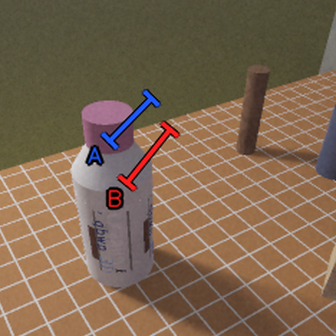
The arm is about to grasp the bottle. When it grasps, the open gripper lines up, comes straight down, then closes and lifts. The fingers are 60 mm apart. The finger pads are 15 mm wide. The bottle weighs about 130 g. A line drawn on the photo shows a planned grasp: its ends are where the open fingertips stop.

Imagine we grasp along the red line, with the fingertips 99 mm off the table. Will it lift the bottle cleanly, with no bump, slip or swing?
No.
